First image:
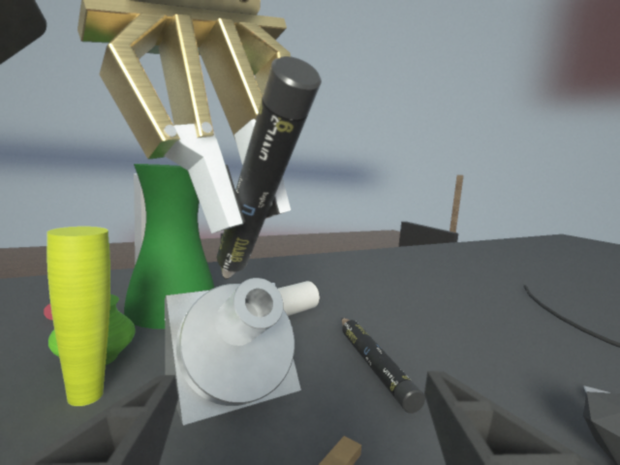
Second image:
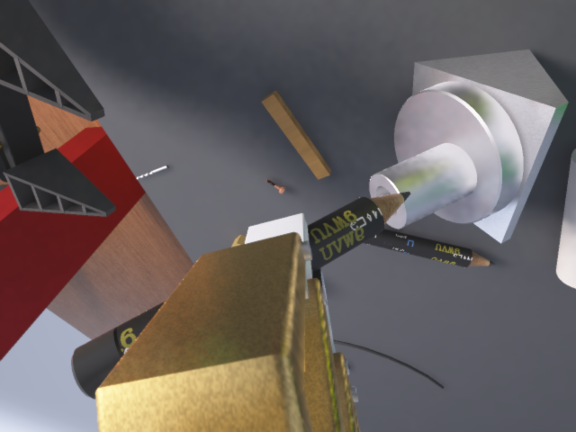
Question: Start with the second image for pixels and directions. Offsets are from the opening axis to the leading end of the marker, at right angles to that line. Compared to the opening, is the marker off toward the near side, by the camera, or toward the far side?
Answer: Toward the near side, 24.8 mm.

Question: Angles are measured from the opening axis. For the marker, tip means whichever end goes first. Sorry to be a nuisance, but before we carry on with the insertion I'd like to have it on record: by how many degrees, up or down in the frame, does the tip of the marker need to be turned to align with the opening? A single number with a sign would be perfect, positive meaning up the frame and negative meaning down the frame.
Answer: -3.5°

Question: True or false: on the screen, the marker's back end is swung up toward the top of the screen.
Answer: False

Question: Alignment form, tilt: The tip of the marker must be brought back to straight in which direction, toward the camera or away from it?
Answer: The tip must be brought back 8.9° toward the camera.

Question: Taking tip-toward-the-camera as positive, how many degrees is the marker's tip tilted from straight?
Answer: -8.9 degrees
